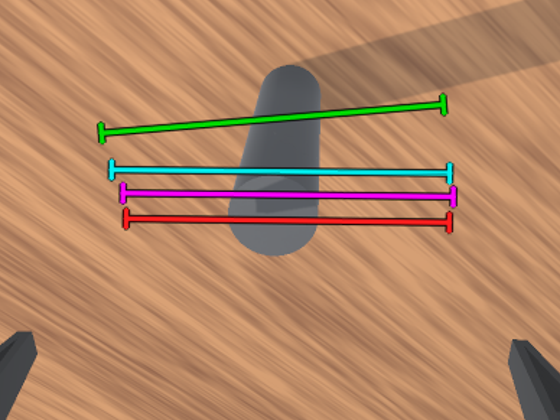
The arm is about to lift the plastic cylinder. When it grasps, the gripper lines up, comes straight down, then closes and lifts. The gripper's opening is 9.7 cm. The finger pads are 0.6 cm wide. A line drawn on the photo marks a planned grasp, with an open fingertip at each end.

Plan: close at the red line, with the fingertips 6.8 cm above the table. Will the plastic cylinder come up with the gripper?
No.
